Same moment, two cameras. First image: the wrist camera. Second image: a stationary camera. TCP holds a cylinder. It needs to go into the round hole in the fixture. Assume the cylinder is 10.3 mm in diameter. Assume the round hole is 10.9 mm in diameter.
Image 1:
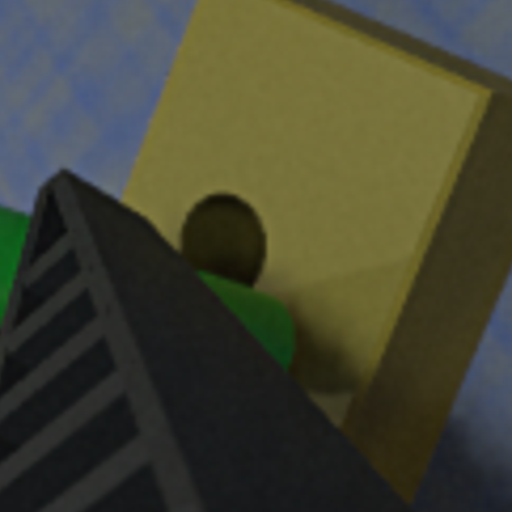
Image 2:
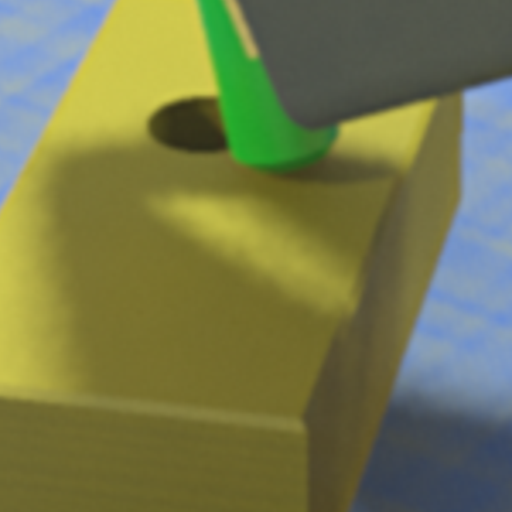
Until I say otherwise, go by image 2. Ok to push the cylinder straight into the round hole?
No. Tilt the cylinder's rear end 12° right and 11° closer to the camera, pivoting on its tip. Move the cylinder 8 mm left and 8 mm farther from the camera. Then guide it straight in.
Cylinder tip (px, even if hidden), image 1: [264, 348]
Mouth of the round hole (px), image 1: [222, 246]
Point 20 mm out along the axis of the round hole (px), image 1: [96, 243]
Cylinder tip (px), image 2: [290, 157]
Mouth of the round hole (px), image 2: [204, 124]
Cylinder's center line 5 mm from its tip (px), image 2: [278, 107]
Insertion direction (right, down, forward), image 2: [-0.03, 0.90, 0.43]
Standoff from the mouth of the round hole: 1 mm
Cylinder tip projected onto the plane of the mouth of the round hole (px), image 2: [290, 168]
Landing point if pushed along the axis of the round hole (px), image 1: [271, 347]
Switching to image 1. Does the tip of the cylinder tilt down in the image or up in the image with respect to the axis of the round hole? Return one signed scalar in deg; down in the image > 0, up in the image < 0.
14
